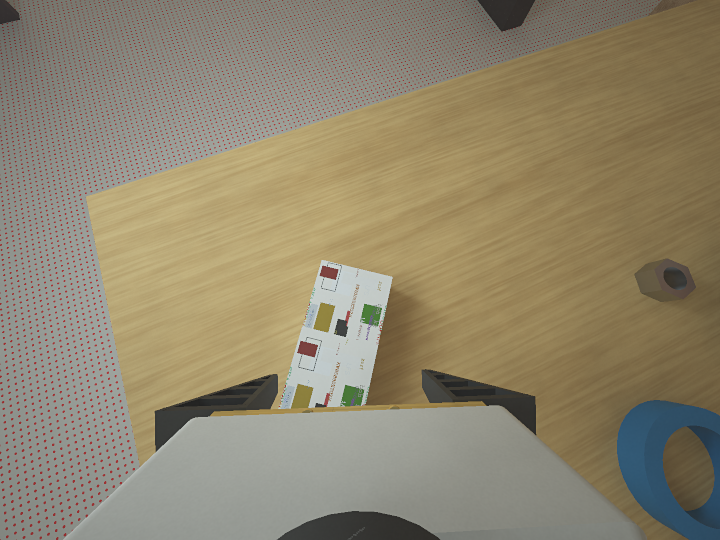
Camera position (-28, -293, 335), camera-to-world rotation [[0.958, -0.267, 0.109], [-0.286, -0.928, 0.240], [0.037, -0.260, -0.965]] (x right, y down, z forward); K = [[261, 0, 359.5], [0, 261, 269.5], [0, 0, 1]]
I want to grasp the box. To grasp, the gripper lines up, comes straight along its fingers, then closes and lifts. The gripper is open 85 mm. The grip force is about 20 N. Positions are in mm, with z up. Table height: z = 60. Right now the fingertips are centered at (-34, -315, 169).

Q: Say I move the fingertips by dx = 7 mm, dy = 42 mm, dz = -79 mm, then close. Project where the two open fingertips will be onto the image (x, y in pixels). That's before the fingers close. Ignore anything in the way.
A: (298, 320) and (390, 317)

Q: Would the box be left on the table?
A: No
